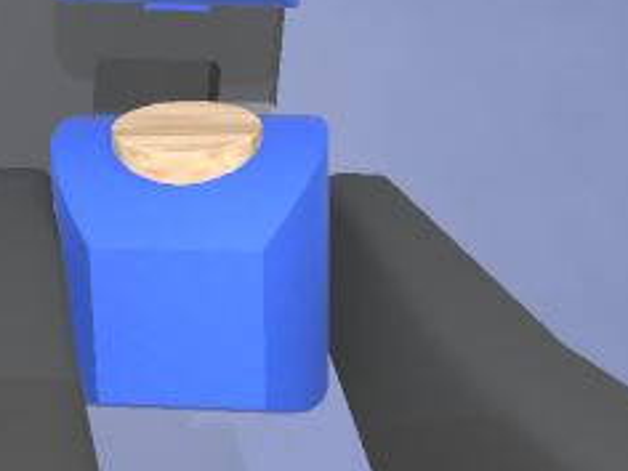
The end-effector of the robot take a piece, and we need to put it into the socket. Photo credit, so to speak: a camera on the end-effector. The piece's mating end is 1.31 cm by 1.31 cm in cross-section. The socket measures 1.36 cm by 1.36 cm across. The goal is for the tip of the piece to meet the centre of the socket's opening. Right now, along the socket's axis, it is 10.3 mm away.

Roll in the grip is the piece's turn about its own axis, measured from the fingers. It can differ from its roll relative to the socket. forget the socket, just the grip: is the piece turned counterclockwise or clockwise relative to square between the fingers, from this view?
counterclockwise
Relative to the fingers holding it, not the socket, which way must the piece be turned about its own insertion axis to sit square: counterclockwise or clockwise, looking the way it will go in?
Clockwise
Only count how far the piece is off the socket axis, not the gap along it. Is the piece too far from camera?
Yes
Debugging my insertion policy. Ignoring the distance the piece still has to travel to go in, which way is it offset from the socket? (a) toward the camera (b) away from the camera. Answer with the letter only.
b
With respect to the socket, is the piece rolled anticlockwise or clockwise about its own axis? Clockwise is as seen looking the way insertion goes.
Anticlockwise
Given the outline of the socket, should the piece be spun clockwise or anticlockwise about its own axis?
Clockwise
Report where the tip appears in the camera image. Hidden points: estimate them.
(213, 159)
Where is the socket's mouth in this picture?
(154, 118)
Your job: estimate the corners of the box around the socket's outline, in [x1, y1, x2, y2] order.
[89, 56, 221, 177]
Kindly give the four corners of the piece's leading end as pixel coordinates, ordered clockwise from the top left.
(150, 103), (273, 102), (275, 216), (155, 214)
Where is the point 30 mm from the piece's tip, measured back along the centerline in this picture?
(186, 289)
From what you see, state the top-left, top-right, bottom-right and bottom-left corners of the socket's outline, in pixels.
(95, 56), (221, 61), (212, 177), (89, 173)
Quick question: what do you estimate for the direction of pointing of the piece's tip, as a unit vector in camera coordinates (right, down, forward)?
[0.20, -0.35, 0.92]
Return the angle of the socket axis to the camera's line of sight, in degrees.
20°
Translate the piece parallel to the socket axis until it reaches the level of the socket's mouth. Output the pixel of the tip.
(204, 125)
